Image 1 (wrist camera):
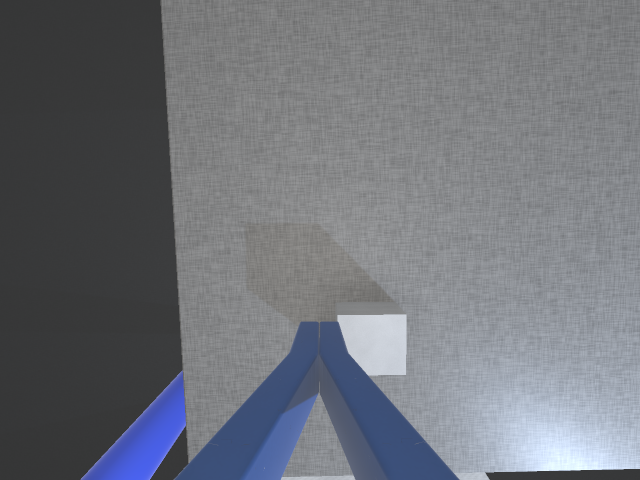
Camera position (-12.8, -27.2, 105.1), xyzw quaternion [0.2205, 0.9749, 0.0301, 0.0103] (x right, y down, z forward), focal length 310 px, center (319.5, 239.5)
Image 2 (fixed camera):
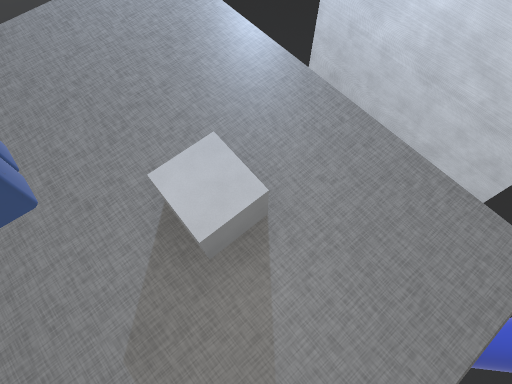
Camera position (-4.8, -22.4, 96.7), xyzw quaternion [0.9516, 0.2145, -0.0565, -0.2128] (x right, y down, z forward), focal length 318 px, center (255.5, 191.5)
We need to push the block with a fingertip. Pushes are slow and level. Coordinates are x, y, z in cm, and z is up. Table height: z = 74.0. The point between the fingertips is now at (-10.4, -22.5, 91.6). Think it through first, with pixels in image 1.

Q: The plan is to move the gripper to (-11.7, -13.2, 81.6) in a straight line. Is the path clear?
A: Path of the gripper's tip: (319, 339) to (386, 389)
Height above the table: 17.6 cm to 7.6 cm
Nothing is in the way.
Answer: Yes.
